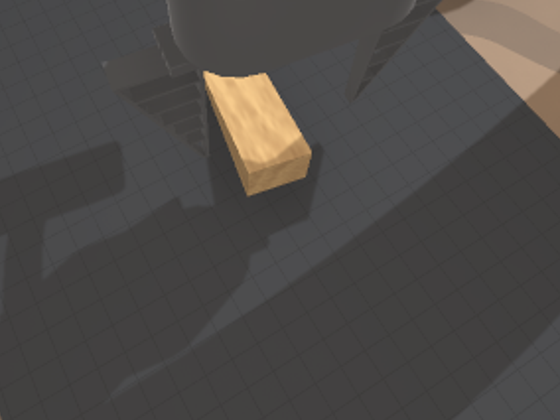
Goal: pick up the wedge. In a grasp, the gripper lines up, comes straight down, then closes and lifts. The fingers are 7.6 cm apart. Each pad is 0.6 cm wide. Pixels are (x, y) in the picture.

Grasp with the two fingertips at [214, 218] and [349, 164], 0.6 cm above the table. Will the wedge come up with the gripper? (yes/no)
no
